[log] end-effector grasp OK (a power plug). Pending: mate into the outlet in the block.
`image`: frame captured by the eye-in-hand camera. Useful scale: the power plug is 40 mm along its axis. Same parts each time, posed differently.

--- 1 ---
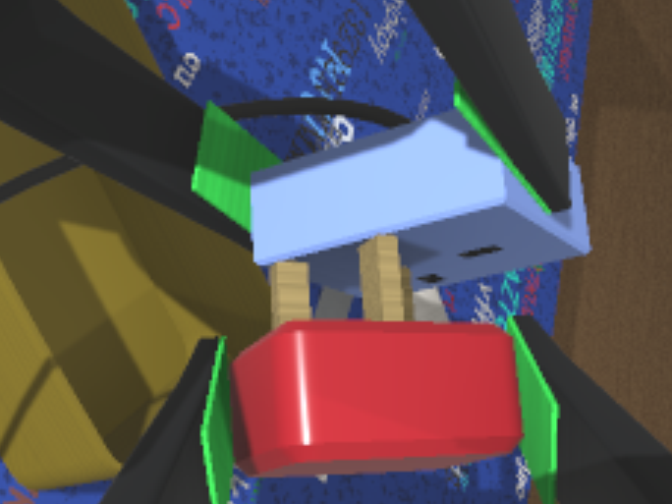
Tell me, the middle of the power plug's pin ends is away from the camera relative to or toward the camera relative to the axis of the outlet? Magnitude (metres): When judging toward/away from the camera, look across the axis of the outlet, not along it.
toward, 0.015 m

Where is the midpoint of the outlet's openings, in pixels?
[447, 259]

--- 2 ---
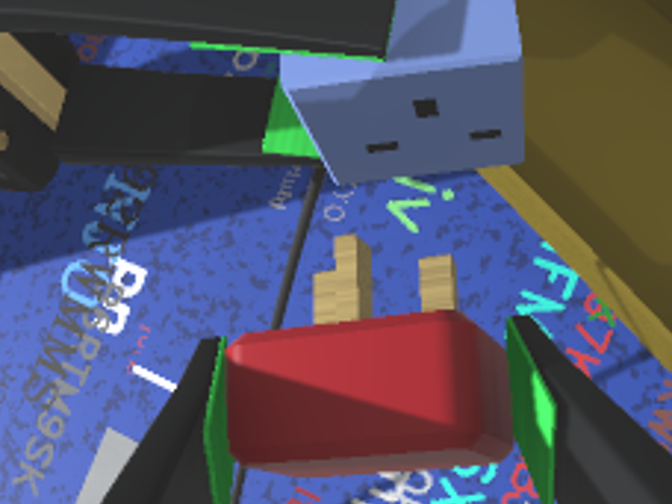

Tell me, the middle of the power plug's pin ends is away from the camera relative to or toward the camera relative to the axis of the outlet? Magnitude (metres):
toward, 0.006 m

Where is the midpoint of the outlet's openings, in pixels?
[429, 123]

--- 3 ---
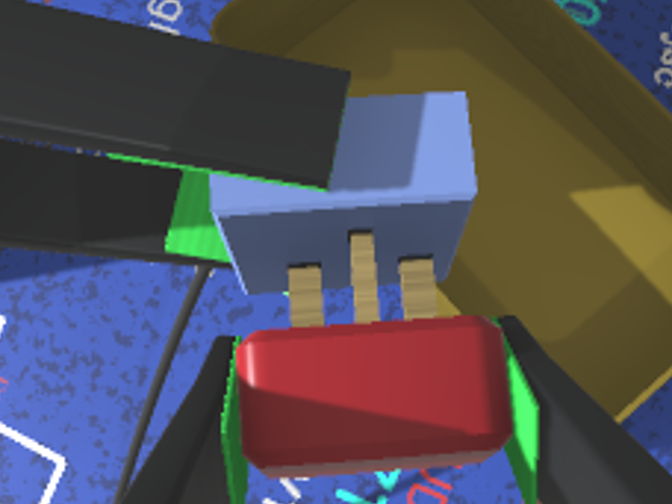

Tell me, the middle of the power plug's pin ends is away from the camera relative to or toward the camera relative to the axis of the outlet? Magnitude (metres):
0.000 m

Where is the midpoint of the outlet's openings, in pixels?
[360, 247]

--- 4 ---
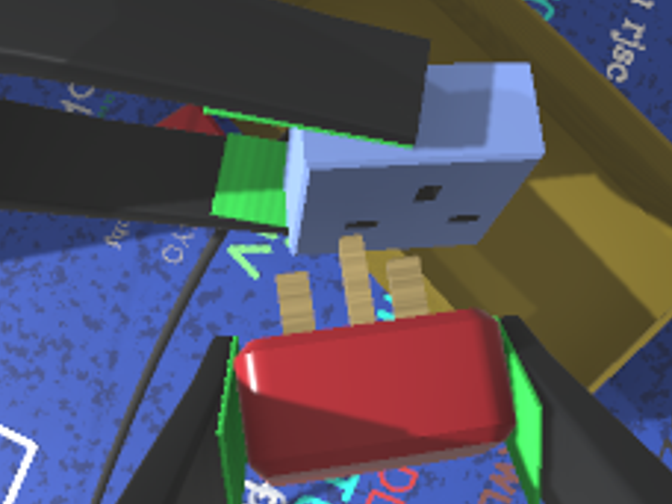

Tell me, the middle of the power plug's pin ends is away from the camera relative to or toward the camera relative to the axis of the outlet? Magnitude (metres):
toward, 0.012 m

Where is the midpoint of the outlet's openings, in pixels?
[420, 206]

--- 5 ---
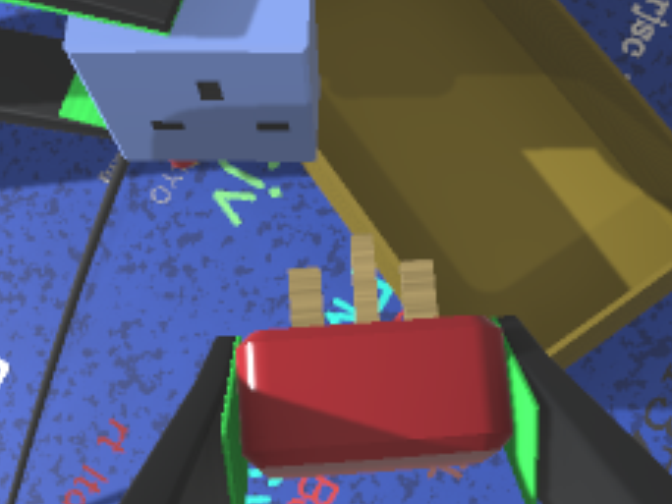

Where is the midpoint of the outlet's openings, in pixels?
[214, 107]

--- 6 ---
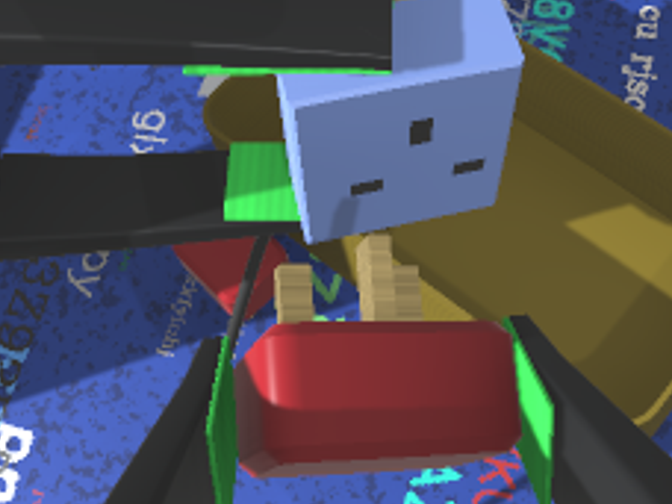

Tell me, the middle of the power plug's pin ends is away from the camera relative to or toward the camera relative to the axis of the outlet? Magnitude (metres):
toward, 0.005 m

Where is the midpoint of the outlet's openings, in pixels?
[419, 152]
